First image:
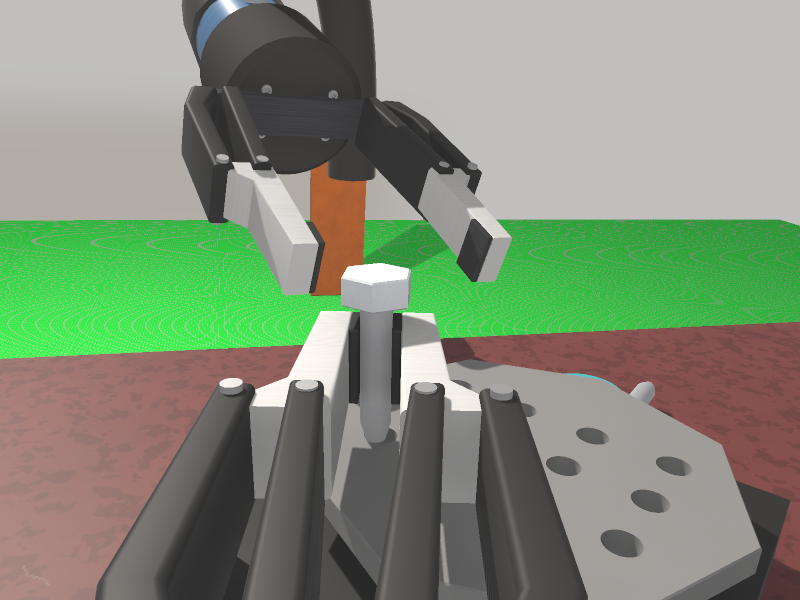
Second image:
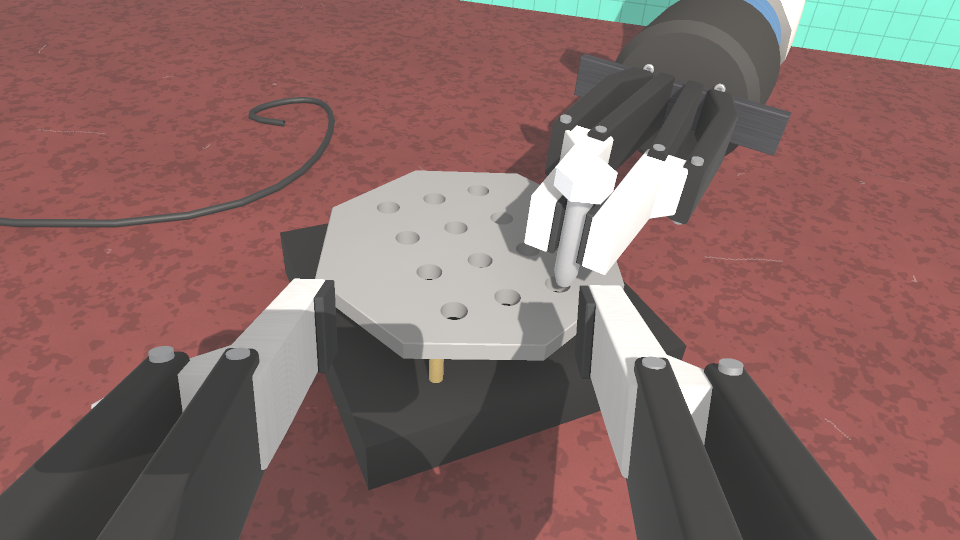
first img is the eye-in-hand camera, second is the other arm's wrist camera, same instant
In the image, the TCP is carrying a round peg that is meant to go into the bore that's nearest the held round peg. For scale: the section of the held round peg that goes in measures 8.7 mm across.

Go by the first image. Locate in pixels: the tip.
x=375, y=437

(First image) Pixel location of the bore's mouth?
x=380, y=435

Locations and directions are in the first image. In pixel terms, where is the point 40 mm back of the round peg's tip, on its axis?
x=376, y=304

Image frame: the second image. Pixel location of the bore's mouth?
x=557, y=284

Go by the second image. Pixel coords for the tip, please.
x=563, y=282

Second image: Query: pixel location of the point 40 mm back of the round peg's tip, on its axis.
x=582, y=191

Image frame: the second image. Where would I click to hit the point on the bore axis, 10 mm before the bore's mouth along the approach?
x=561, y=262

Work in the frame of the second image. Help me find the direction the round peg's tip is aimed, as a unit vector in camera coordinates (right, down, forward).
[-0.08, 0.77, 0.63]

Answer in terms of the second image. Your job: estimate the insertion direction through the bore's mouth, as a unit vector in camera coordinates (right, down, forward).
[-0.06, 0.79, 0.61]

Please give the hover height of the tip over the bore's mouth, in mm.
0.3 mm

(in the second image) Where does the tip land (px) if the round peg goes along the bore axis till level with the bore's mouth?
x=563, y=282

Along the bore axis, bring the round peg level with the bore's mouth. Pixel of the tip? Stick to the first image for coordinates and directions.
x=375, y=438

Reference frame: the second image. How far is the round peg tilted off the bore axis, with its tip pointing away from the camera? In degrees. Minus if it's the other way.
1

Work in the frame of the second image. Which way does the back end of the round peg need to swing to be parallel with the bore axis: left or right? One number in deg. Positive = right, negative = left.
-2

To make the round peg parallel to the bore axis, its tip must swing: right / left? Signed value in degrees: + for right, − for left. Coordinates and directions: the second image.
2

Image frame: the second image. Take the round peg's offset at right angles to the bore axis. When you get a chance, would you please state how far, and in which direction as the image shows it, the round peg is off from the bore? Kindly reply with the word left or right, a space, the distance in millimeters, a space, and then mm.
right 2.0 mm

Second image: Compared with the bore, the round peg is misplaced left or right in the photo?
Right

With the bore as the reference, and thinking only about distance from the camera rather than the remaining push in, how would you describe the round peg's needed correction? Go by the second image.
Closer to the camera
